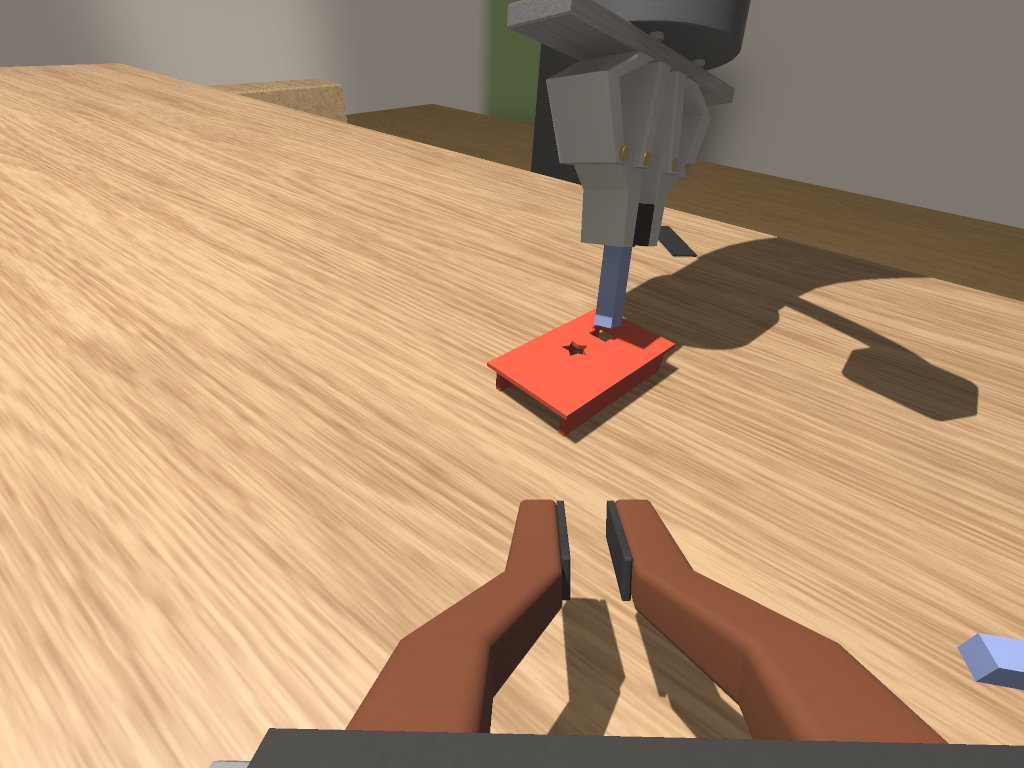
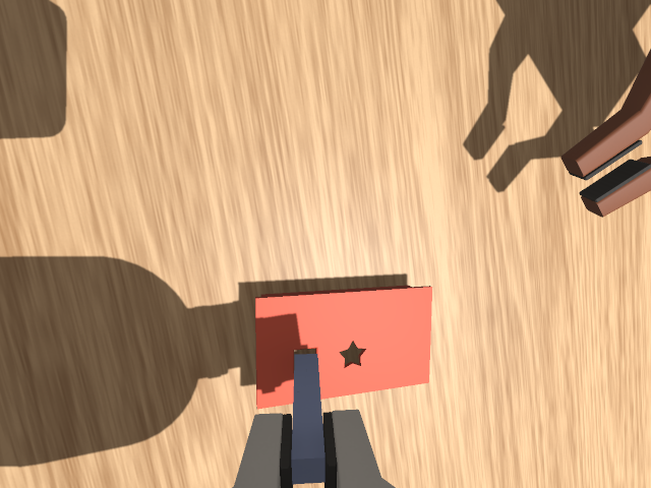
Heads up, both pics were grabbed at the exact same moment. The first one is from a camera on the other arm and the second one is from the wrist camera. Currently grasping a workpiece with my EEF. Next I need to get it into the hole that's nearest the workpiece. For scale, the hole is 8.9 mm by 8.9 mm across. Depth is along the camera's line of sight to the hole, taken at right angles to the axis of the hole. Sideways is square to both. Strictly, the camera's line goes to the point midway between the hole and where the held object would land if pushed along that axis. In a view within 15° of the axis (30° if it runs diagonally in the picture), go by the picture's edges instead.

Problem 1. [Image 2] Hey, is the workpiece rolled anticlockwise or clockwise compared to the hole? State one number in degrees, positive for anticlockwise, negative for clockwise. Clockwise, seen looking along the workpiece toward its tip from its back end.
3

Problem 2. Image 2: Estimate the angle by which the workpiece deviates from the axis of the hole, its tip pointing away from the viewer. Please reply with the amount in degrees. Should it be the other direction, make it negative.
-6

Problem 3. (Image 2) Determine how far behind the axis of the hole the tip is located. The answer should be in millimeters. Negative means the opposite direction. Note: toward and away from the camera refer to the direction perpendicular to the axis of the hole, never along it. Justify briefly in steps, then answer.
Image 2: tip at (306, 363), hole at (305, 360)
Image 1: tip at (607, 325), hole at (603, 333)
Let g be the gap along the axis, d the offset away from image 2's camera, and s the offset to the right in image 2
s ≈ -0.2 mm
In image 2 it looks 1.1 mm out along the axis: 0.46 g + 0.89 d = 1.1
In image 1 it looks 3.9 mm out along the axis: 0.86 g + 0.03 d - 0.51 s = 3.9
Solving: g = 4.5 mm, d = -1.1 mm
So: -1.1

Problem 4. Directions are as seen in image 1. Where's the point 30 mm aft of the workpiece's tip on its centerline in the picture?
(617, 254)

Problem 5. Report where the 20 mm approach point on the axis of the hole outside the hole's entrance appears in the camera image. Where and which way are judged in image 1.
(611, 292)

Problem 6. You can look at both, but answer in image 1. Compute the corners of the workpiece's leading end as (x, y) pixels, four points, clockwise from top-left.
(594, 324), (604, 322), (621, 325), (610, 328)

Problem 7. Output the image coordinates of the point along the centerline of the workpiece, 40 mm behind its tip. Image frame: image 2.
(308, 460)

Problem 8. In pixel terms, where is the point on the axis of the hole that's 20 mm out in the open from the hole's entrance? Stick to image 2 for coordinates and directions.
(319, 385)

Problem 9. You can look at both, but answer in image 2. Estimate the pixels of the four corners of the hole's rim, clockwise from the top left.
(294, 350), (316, 348), (316, 370), (294, 373)

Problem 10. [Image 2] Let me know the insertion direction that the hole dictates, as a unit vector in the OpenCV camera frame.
[-0.29, -0.09, 0.95]

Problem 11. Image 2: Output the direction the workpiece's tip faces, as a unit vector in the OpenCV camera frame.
[-0.06, -0.31, 0.95]

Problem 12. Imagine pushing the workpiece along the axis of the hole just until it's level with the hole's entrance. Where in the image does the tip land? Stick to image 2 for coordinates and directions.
(303, 358)

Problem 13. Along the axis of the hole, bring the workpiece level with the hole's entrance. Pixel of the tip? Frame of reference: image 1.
(605, 333)
